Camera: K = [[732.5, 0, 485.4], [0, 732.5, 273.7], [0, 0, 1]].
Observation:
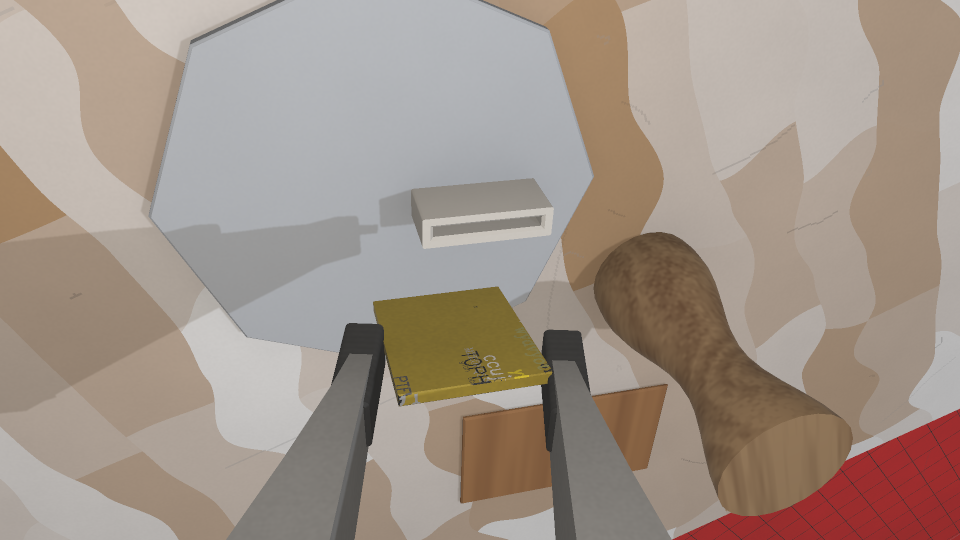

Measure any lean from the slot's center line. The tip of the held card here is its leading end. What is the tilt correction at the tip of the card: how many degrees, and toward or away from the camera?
10° toward the camera

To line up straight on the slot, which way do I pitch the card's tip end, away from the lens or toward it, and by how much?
Toward the lens, 10°

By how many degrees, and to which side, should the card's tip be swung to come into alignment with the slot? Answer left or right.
3 degrees, right

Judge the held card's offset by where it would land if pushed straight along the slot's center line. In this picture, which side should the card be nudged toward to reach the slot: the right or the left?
It should be nudged toward the right.

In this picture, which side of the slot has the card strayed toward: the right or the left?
It has strayed toward the left.

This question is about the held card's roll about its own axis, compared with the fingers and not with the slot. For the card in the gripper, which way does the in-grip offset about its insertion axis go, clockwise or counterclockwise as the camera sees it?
counterclockwise

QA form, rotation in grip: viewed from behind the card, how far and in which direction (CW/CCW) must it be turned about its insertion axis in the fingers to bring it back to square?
3° CW

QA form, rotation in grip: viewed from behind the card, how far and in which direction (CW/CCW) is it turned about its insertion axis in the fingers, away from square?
3° CCW
